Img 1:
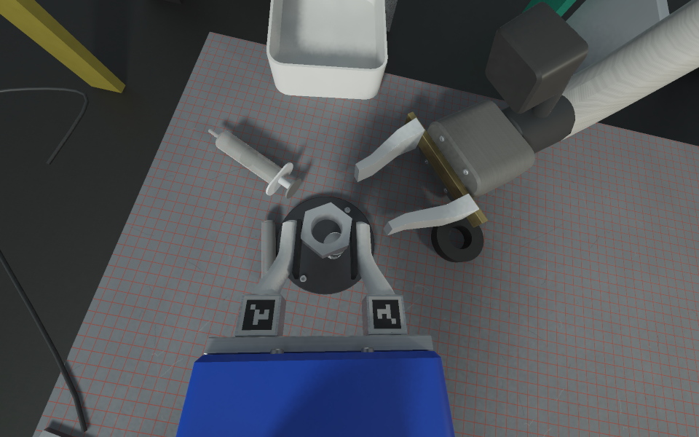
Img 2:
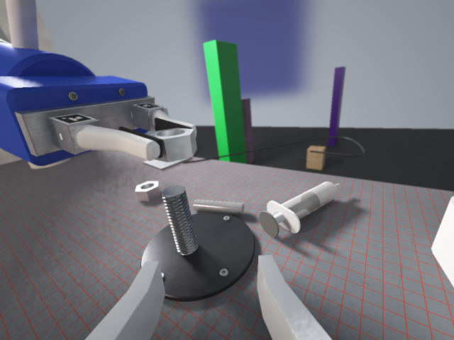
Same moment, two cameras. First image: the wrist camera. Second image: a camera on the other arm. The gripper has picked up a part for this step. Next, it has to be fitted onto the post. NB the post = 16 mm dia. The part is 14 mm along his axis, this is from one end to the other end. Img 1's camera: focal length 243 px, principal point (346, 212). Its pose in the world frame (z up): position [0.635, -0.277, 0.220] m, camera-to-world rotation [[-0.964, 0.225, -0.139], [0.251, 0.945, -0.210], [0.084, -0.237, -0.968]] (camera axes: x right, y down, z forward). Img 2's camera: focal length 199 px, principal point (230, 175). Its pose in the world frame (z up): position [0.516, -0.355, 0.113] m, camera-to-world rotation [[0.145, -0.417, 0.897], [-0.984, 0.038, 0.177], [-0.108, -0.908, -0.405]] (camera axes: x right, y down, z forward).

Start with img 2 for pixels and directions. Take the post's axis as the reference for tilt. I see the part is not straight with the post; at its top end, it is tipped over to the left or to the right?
It is tipped to the right.
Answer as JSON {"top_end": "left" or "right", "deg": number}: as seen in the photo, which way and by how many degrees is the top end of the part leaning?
{"top_end": "right", "deg": 3}
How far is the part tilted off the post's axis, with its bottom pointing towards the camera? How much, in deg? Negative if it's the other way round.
-2
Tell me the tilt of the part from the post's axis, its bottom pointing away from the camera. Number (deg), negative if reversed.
2
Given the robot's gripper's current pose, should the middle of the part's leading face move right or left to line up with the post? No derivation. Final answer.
left
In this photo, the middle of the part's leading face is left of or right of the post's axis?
right
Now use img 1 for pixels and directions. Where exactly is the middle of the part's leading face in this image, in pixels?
(326, 233)
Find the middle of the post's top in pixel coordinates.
(335, 243)
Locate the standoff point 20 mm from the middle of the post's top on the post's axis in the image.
(336, 239)
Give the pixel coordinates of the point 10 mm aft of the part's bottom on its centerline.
(326, 229)
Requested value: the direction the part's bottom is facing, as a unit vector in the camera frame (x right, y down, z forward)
[-0.08, 0.29, 0.95]
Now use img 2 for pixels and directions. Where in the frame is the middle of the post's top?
(173, 190)
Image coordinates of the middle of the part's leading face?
(175, 154)
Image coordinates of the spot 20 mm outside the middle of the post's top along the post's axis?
(166, 162)
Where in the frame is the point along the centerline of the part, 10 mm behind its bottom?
(172, 138)
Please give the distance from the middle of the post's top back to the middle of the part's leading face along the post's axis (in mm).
23.2 mm
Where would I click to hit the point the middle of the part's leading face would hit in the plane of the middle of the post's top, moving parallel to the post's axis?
(182, 186)
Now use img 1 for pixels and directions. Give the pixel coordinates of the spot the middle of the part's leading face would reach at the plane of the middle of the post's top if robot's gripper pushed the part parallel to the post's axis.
(326, 238)
